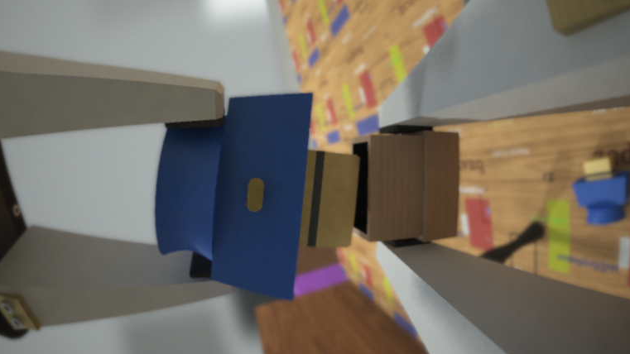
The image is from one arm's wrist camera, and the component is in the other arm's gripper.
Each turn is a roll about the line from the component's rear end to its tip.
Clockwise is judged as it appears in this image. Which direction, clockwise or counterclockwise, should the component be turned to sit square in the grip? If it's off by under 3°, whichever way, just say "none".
Clockwise
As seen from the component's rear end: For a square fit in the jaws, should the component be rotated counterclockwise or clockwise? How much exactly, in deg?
Clockwise, 25°
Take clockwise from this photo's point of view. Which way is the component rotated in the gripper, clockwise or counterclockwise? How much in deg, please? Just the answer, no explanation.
Counterclockwise, 25°
